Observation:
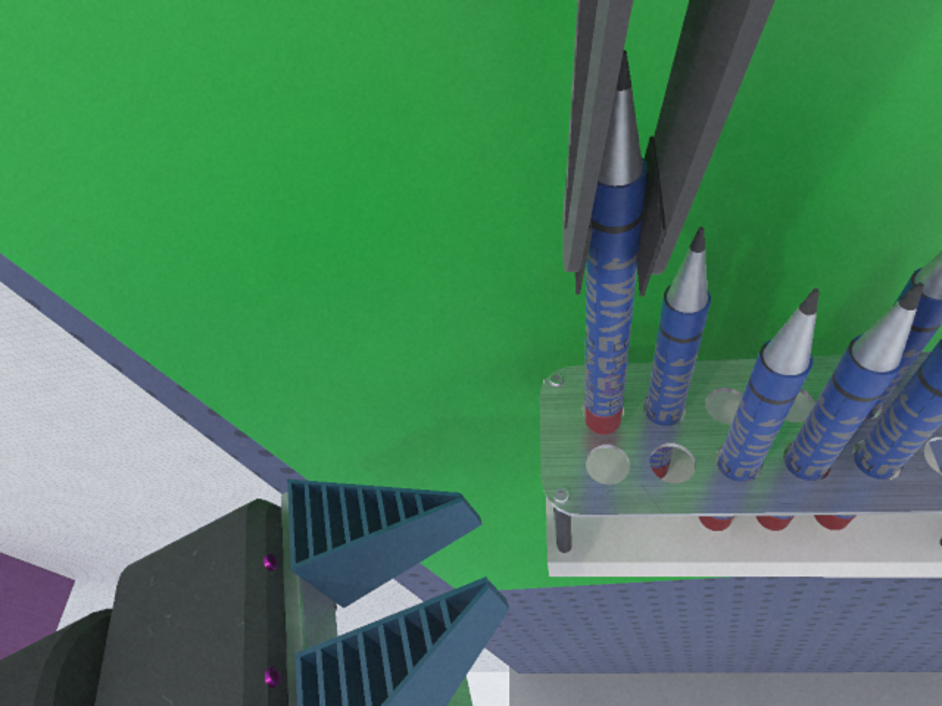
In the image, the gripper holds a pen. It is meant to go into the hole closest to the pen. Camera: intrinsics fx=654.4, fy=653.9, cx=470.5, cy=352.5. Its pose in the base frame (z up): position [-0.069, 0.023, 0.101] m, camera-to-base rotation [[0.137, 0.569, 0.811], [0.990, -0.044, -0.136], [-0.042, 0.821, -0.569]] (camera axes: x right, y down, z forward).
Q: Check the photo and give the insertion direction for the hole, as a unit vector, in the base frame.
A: [1.00, 0.00, 0.00]
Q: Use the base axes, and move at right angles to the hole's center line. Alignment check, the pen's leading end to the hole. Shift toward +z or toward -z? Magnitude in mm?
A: 4.5 mm -z
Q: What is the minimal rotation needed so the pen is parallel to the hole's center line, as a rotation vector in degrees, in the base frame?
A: [0, 0, 0]
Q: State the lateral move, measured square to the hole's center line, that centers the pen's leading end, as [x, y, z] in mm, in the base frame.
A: [0.0, 0.4, -4.5]
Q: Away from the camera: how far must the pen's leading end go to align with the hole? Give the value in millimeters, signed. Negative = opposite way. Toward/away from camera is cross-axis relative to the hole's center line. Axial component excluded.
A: 4.5
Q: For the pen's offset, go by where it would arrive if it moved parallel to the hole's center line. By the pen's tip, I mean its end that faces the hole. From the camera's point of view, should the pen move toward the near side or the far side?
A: Toward the far side.
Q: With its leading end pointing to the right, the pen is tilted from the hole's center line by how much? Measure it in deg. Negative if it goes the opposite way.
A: 0
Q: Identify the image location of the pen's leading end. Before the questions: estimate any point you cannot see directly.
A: (602, 420)
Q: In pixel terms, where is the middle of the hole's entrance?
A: (603, 409)
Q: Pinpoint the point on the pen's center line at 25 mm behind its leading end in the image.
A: (605, 374)
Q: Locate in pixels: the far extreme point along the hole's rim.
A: (604, 392)
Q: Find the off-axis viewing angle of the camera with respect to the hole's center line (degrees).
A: 30
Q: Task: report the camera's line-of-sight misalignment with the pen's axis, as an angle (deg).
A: 29
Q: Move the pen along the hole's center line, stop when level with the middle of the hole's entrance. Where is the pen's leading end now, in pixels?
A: (602, 422)
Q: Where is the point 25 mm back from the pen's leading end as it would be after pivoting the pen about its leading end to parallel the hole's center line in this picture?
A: (605, 374)
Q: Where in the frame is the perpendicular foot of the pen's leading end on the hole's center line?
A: (603, 407)
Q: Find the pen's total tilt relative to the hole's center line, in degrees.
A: 0
